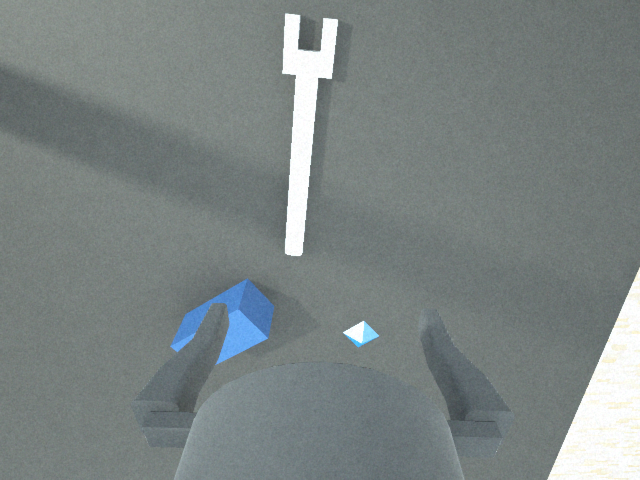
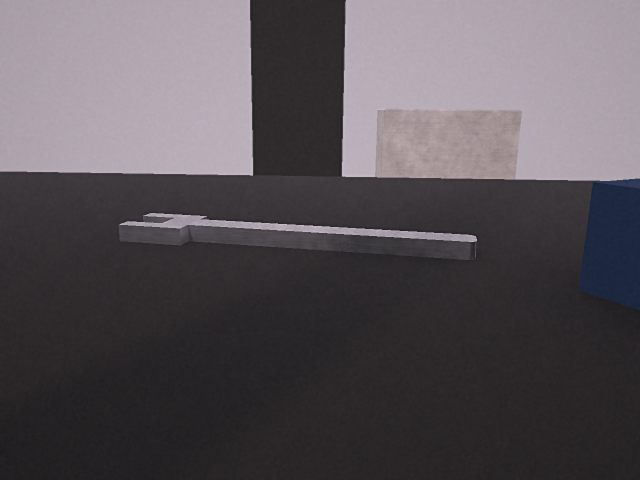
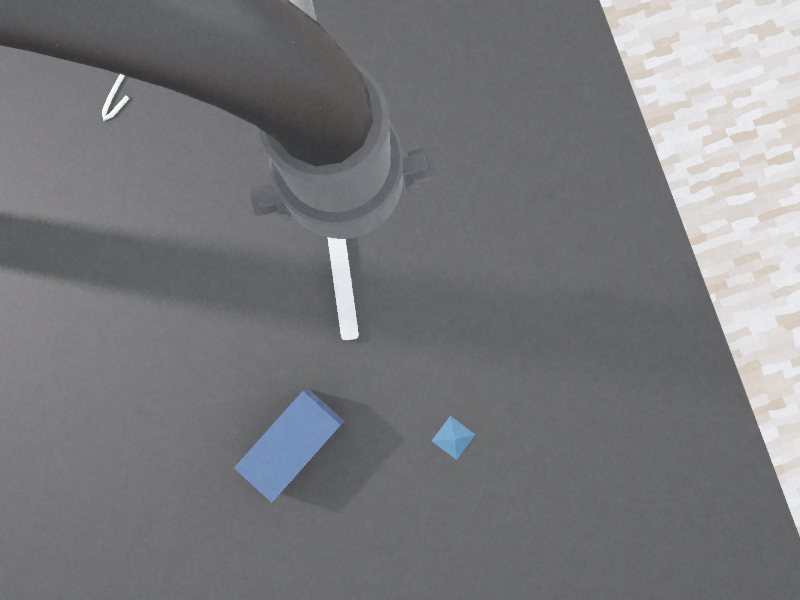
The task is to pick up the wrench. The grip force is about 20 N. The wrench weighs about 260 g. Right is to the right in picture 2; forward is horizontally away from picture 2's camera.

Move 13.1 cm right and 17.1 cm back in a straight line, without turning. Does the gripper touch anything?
No.
